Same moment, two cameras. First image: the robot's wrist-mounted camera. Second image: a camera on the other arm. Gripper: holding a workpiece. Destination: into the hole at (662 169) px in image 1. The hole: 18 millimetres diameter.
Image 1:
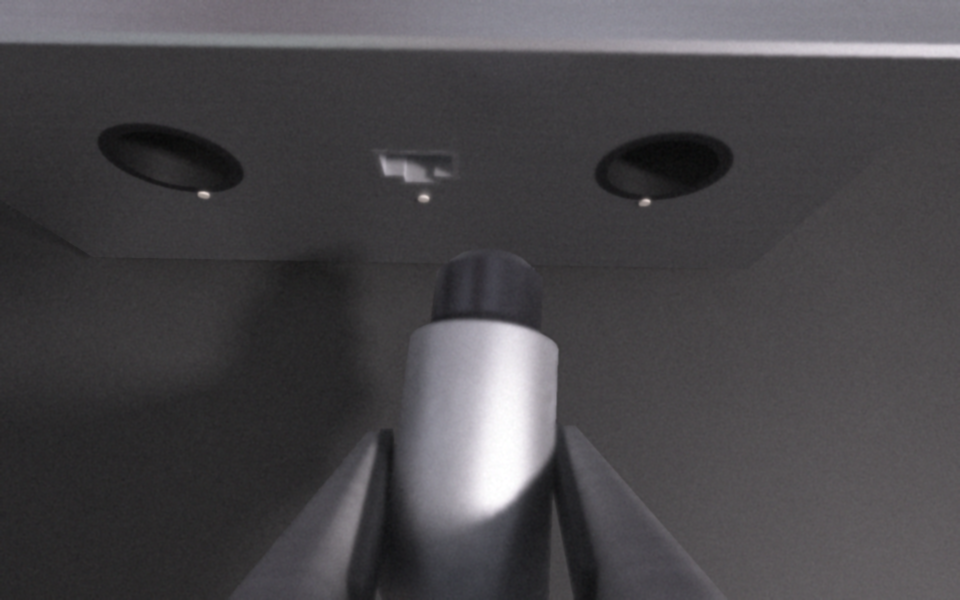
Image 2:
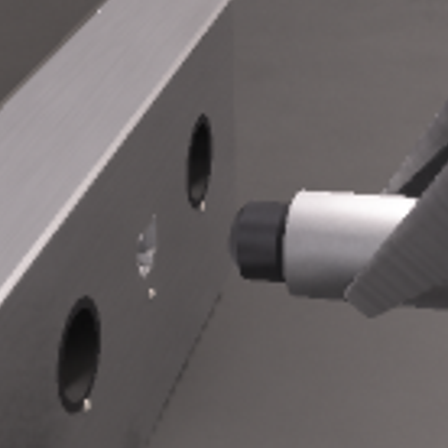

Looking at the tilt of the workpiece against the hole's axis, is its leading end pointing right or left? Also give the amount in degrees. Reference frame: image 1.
3 degrees right
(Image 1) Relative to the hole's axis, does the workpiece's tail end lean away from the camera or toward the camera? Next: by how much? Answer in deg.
5 degrees toward
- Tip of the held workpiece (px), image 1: (490, 266)
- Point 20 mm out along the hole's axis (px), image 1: (671, 281)
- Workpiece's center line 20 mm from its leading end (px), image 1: (480, 384)
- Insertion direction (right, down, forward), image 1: [0.02, -0.95, 0.32]
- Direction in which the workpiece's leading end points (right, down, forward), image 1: [0.09, -0.91, 0.40]
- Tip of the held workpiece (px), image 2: (238, 239)
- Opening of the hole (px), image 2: (199, 162)
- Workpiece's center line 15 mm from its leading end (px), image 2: (303, 244)
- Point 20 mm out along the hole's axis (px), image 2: (280, 170)
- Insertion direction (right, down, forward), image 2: [-0.97, -0.15, 0.18]
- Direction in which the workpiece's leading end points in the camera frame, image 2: [-0.95, -0.12, 0.28]
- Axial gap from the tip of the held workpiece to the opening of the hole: 16.9 mm
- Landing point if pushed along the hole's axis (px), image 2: (165, 230)
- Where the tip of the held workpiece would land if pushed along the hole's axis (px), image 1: (492, 175)
